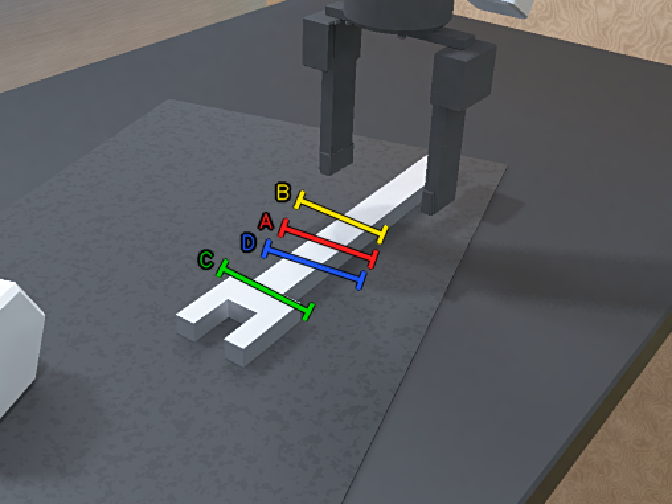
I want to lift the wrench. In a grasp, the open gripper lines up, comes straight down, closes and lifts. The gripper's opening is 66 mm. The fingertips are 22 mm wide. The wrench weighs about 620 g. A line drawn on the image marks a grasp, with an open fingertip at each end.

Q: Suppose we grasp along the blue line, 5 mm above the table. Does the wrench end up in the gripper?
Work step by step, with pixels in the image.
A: Open fingertips: [266, 248] and [361, 280]
Way in: clear.
The fingers overlap it by 7 mm from their tips.
Width at the pads: 23 mm
Once gripped, the pads press on it head-on.
Weight: about 620 g
Center of mass: [333, 246], 23 mm horizontally from the middle of where it's gripped
The pads can hold that.
Answer: Yes.
